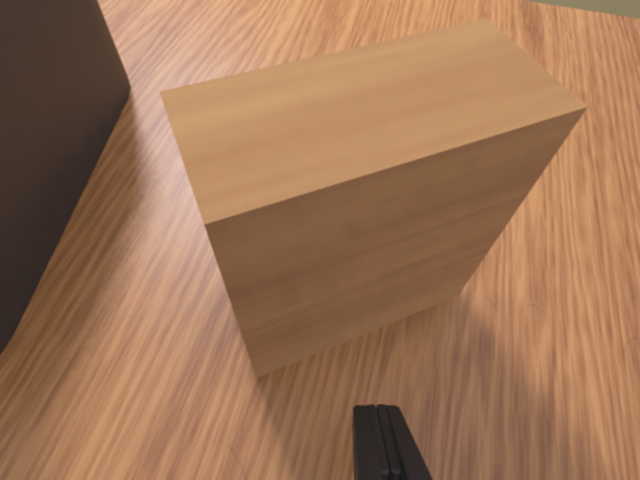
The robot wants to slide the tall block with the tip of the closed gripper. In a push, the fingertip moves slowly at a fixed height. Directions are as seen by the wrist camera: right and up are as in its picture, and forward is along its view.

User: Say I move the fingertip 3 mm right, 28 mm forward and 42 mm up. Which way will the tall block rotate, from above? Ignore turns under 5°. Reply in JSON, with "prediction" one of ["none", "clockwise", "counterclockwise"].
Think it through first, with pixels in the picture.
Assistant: The push goes from [374, 413] to [373, 213].
In the picture, it goes mostly up.
The center of mass is at [354, 224]. Projected to the push's height, it's at [347, 265].
The push's line passes right of the center of mass.
Pushing up, right of the center of mass, turns it counterclockwise.
Answer: {"prediction": "counterclockwise"}
